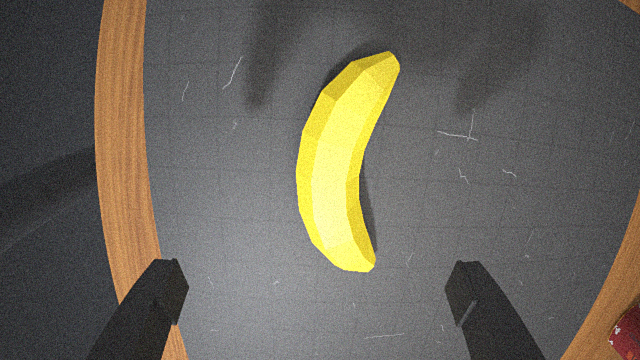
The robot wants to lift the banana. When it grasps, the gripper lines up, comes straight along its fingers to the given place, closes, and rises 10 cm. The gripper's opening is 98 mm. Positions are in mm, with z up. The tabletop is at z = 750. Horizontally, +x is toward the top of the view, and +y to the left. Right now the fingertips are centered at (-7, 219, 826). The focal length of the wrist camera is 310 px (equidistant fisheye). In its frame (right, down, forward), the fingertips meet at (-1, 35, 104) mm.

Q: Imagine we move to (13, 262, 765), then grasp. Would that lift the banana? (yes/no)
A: no

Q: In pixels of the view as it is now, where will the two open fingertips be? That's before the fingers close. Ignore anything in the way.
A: (152, 172) and (329, 173)

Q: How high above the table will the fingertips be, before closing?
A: 15 mm
